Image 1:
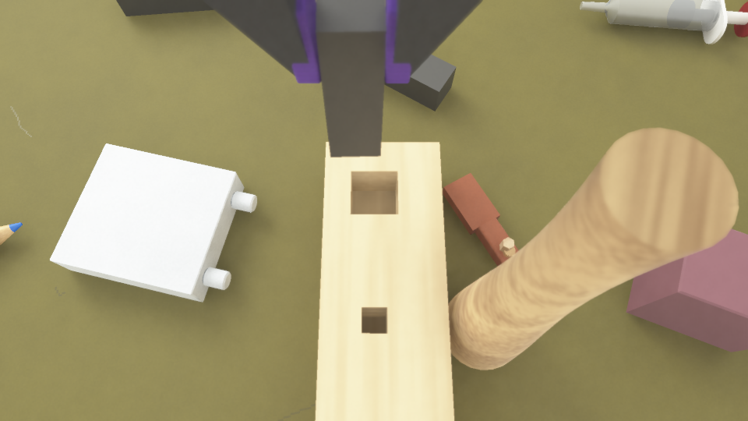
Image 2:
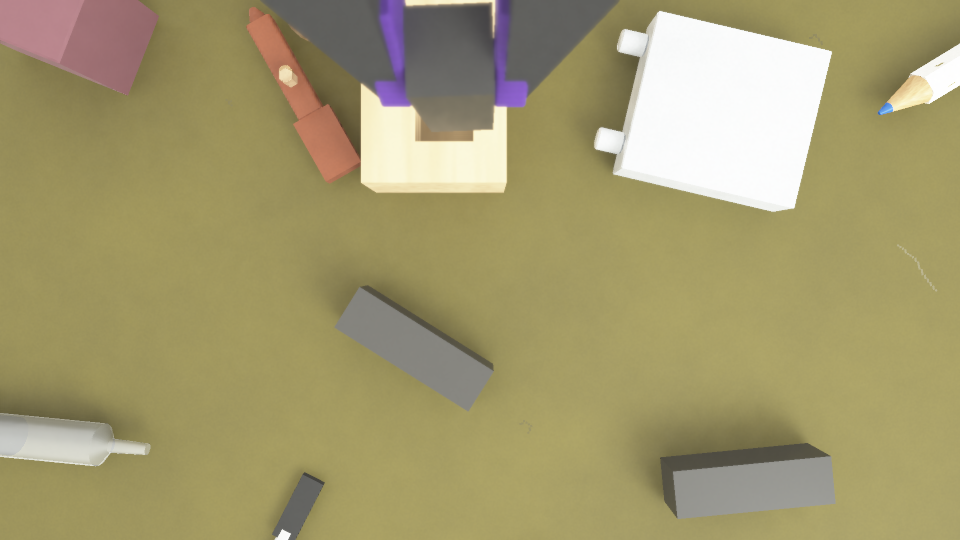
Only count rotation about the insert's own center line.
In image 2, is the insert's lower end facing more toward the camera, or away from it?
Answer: Away
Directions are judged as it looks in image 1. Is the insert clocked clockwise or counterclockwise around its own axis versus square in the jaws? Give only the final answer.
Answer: Counterclockwise
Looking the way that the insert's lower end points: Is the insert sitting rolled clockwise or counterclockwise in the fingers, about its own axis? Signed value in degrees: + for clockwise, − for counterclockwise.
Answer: -1.9
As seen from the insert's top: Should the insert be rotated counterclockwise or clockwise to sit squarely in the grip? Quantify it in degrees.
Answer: Clockwise, 1.9 degrees
